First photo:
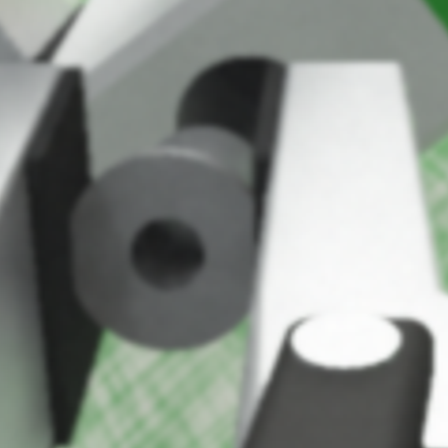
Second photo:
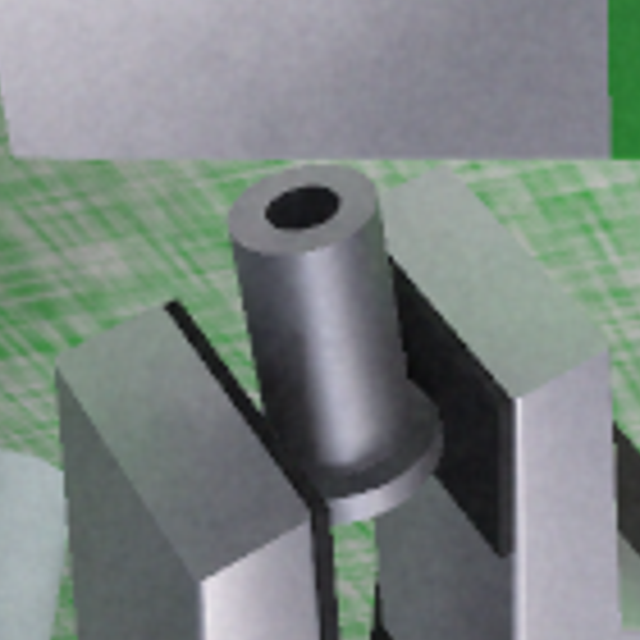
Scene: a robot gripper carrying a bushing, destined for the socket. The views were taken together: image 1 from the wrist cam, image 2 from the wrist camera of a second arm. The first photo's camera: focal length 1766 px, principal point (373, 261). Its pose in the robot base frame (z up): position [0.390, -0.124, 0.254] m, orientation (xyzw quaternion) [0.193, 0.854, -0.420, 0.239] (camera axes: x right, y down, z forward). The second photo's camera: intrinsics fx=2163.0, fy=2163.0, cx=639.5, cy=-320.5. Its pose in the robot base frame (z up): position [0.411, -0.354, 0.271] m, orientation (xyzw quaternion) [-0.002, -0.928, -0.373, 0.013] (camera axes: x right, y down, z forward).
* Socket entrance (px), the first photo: (250, 127)
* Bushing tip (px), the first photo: (204, 190)
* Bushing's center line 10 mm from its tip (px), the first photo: (187, 220)
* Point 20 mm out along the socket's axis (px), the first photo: (228, 223)
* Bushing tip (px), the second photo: (302, 207)
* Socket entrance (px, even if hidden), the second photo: (330, 51)
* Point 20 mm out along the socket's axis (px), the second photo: (351, 290)
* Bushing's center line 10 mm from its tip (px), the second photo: (325, 336)
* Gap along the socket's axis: 11.9 mm
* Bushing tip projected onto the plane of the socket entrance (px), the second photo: (287, 61)
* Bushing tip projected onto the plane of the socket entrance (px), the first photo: (219, 136)
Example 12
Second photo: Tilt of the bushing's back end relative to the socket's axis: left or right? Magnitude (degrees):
3 degrees right
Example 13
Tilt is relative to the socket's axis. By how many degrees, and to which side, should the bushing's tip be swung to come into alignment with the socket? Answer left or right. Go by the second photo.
3 degrees, right
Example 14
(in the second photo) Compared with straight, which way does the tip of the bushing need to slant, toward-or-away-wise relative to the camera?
Toward the camera
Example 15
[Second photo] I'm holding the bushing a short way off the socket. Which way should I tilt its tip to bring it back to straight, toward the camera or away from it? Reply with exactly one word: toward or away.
toward
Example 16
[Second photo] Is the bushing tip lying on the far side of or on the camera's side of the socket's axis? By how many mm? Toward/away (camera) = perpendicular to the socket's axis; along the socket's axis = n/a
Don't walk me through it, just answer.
0.4 mm to the camera's side
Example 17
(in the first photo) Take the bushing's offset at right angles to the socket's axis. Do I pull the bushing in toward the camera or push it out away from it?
Pull it in toward the camera, 1.4 mm.
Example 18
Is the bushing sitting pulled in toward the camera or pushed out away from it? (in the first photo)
Pushed out away from the camera, 1.4 mm.
